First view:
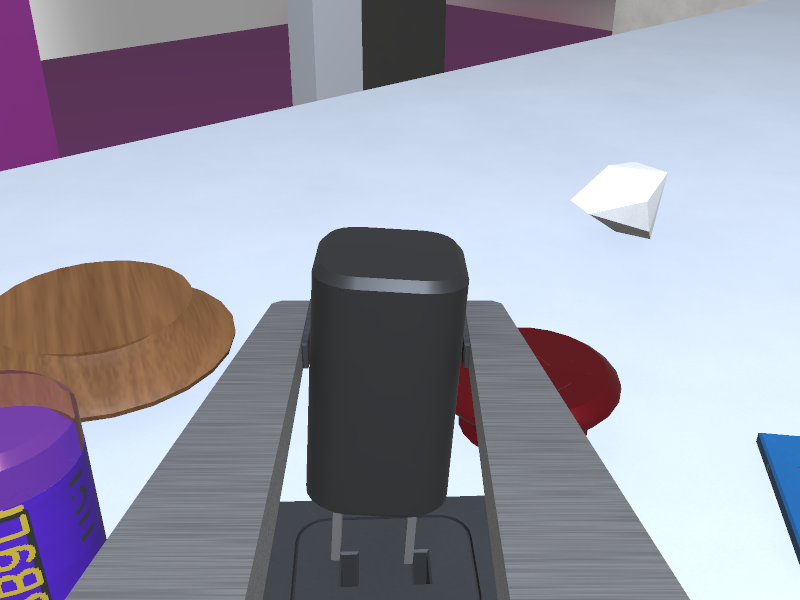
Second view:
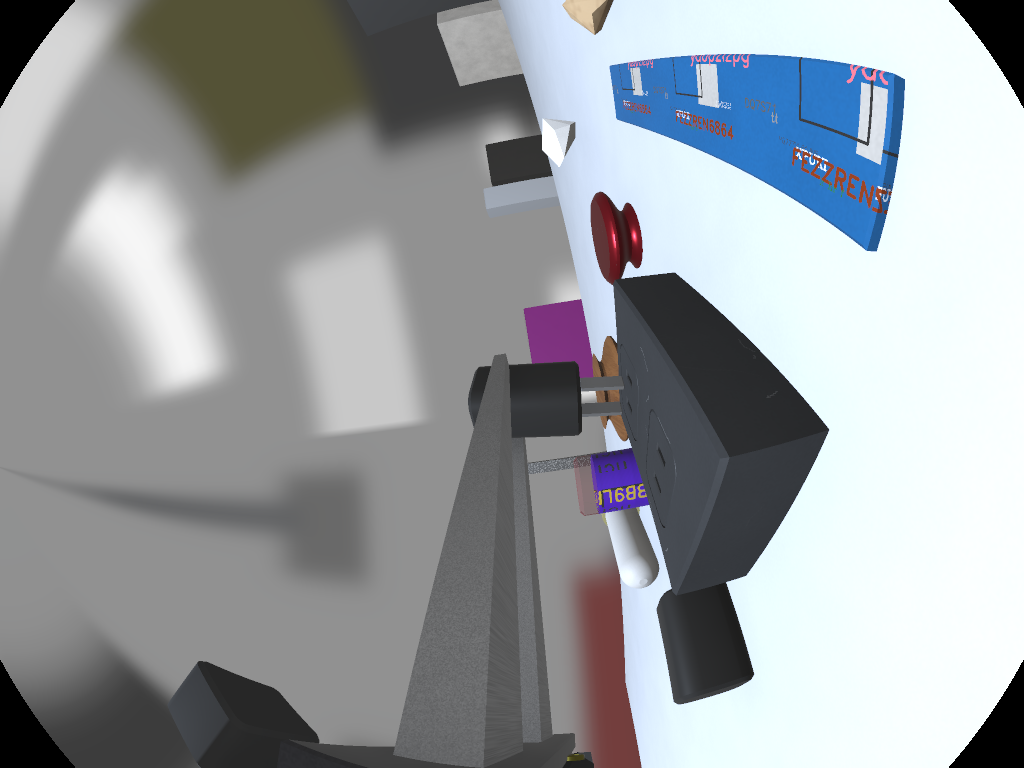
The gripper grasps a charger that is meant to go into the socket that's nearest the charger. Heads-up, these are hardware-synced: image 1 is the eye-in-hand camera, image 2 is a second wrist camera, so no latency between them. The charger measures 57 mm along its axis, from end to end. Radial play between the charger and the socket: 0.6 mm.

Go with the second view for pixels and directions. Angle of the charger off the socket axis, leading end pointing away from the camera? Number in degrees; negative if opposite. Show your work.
If it were straight, the charger would be seen about 80° from end-on
It's seen about 81° from end-on
Its rear end leans 81 - 80 = 1° away from the camera, so its leading end points toward the camera
Final answer: -1
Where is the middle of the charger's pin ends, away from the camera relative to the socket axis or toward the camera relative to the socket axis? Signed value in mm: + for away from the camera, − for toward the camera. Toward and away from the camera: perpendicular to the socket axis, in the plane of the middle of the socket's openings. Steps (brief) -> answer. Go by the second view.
The second view: leading end at (622,395), socket at (629,392)
The first view: leading end at (372,551), socket at (384,567)
Let g be the gap along the axis, d the offset away from the second view's camera, and s the offset downward in the second view
s ≈ 0.7 mm
In the second view it looks 2.7 mm out along the axis: 0.98 g + 0.19 d = 2.7
In the first view it looks -2.2 mm across the axis (right is positive): -0.64 d - 0.77 s = -2.2
Solving: g = 2.3 mm, d = 2.6 mm
Final answer: 2.6
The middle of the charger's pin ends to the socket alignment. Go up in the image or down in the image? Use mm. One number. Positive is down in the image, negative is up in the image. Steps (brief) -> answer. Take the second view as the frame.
Leading end at (622,395), socket at (629,392)
Gap along the axis ≈ 2.2 mm
Pushed straight in, it lands at (628,394)
Its miss has a component of 1.8 px down in the image
Scale that way ≈ 2.65 px/mm
Offset = 1.8 / 2.65 = 0.7 mm
Final answer: -0.7
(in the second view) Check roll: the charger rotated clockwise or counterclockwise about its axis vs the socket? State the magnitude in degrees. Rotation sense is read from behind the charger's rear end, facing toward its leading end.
Clockwise, 3°
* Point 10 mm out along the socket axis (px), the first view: (384,524)
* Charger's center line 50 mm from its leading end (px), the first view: (389,291)
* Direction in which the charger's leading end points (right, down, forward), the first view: [-0.06, 0.92, 0.39]
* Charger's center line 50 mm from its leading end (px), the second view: (493,401)
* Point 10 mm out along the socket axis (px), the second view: (603,396)
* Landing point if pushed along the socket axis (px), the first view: (372,561)
